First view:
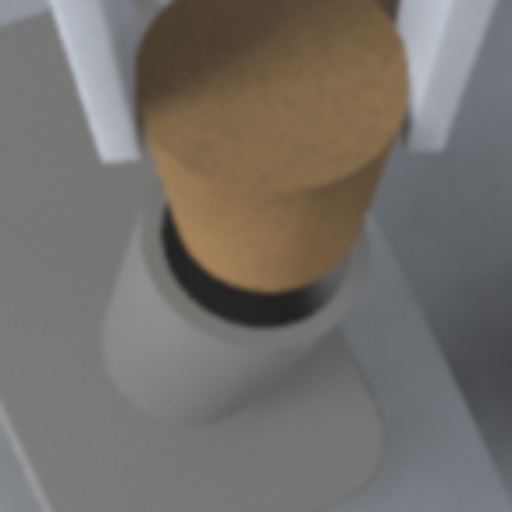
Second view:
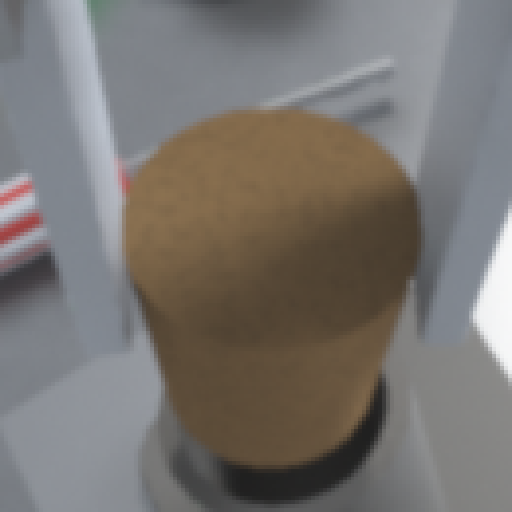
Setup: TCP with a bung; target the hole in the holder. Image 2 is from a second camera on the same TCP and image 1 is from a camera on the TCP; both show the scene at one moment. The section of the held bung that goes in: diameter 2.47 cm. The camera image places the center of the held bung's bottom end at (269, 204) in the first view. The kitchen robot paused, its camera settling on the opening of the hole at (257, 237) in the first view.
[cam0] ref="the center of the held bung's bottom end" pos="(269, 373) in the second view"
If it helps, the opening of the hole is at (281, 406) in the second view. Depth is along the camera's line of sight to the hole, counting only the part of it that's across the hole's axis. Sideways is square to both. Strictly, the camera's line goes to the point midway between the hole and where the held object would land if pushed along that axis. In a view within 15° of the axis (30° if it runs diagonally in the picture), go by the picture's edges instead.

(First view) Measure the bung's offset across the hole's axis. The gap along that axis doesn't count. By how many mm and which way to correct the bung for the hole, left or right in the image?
1.0 mm right
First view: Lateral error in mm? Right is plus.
-1.0 mm
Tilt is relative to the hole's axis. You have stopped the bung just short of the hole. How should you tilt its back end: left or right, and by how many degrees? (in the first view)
Right, 12°
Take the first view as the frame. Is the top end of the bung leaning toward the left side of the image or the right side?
Left side
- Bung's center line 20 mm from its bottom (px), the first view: (271, 129)
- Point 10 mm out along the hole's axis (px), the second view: (261, 372)
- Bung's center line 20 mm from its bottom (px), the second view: (271, 286)
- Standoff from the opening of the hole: 10.2 mm
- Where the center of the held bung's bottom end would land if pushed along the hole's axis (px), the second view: (289, 408)
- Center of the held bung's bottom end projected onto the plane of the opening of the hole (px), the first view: (250, 234)
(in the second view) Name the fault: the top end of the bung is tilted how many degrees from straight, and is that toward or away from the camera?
6 degrees toward the camera
